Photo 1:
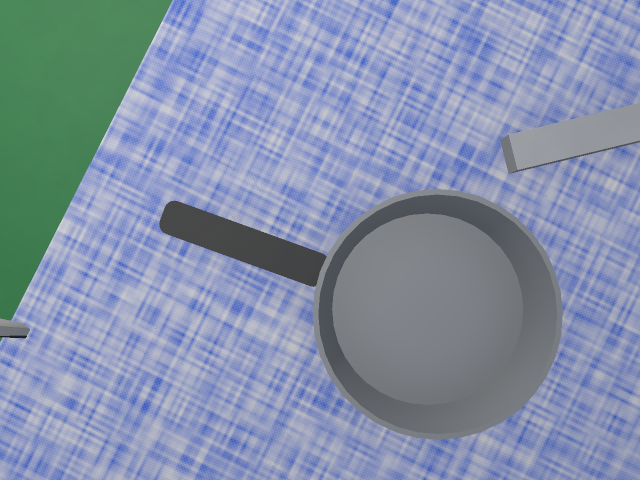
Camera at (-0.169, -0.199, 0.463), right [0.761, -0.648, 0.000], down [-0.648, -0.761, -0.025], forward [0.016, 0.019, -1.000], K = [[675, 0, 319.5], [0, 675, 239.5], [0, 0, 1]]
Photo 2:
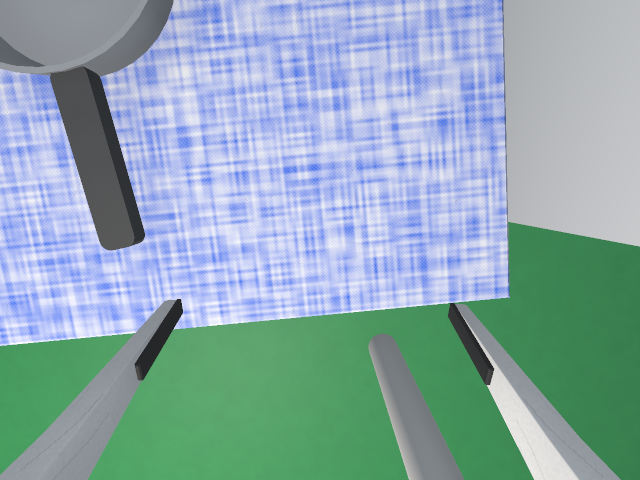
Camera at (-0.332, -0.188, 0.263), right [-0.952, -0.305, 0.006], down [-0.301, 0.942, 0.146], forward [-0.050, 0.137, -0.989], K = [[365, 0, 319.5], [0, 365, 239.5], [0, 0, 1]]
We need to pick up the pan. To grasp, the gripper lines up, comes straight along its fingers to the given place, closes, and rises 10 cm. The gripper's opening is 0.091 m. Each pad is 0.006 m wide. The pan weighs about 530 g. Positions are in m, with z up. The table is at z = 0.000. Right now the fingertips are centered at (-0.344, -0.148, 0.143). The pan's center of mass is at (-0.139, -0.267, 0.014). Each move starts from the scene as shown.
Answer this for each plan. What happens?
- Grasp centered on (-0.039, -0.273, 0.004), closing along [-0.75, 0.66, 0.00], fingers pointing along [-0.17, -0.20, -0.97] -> A finger hits the pan on the way in.
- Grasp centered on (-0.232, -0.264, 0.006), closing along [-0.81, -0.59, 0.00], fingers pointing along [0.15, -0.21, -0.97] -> A finger hits the pan on the way in.
